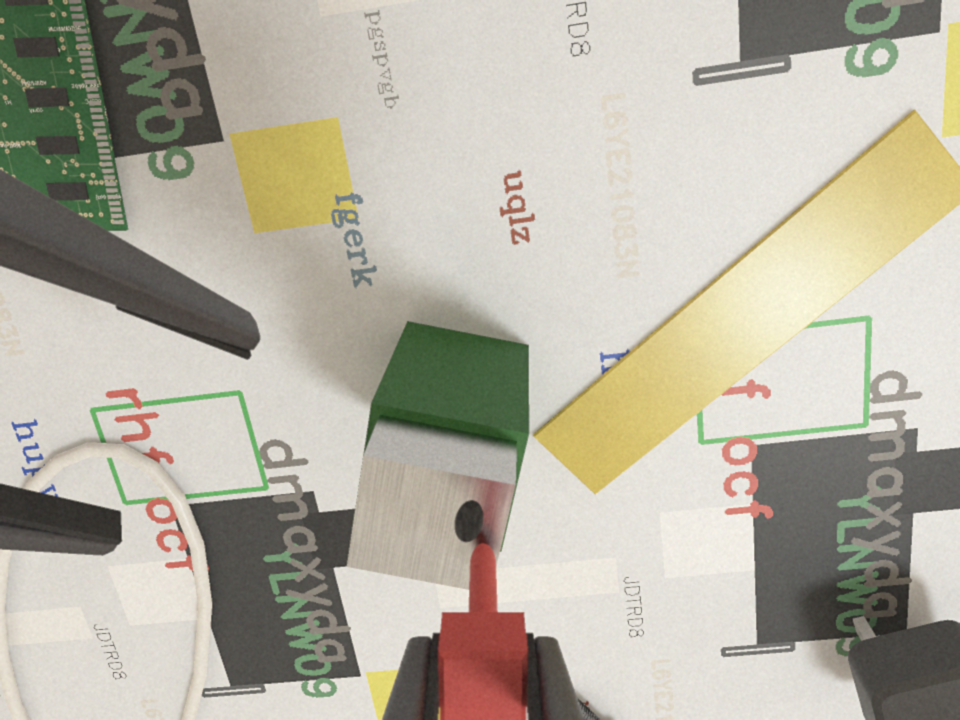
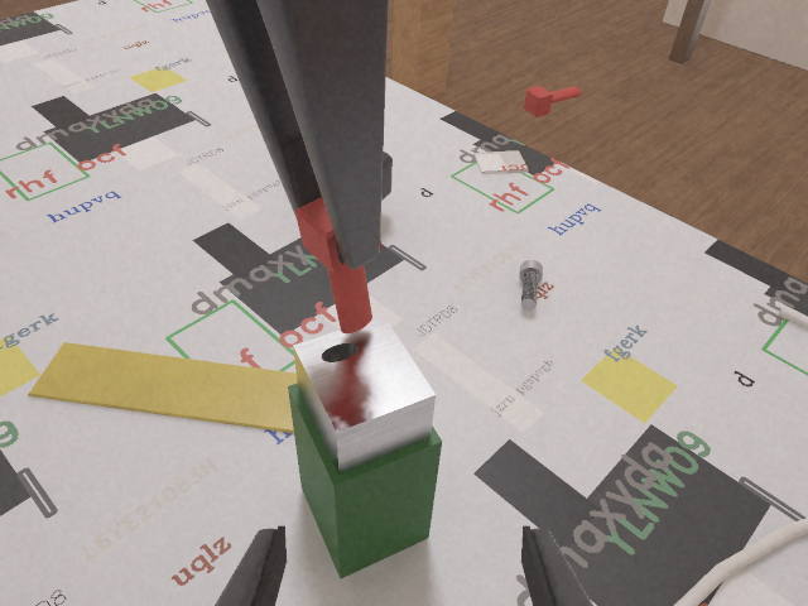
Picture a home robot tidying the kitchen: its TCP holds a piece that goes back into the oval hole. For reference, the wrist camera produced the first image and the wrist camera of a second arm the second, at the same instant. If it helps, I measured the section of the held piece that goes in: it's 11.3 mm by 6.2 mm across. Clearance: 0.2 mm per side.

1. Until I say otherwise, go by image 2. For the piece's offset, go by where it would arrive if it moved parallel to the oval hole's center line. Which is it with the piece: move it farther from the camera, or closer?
Move it closer to the camera, 7.7 mm.
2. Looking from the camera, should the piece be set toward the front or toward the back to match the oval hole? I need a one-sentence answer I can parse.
It should be set toward the front.
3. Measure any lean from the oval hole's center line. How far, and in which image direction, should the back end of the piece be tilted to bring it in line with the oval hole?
7° to the right
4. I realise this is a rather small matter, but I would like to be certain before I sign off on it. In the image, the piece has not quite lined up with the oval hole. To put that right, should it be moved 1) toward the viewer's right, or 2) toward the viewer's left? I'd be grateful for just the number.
2
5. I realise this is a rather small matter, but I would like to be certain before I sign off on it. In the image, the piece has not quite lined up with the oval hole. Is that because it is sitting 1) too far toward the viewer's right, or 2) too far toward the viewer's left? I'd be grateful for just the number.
1
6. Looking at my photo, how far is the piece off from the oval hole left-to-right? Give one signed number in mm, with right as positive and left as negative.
+5.6 mm
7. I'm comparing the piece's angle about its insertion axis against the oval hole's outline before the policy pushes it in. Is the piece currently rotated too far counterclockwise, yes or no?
Yes.
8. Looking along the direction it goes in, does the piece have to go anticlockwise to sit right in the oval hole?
No
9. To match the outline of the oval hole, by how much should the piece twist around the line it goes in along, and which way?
Clockwise, 11°.
